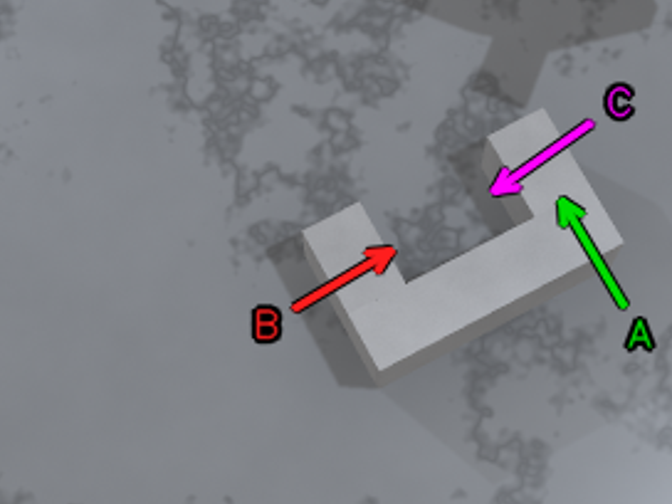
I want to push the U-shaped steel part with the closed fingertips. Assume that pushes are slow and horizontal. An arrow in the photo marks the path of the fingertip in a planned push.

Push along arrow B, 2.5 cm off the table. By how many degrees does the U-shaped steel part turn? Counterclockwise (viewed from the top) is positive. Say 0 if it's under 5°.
-11
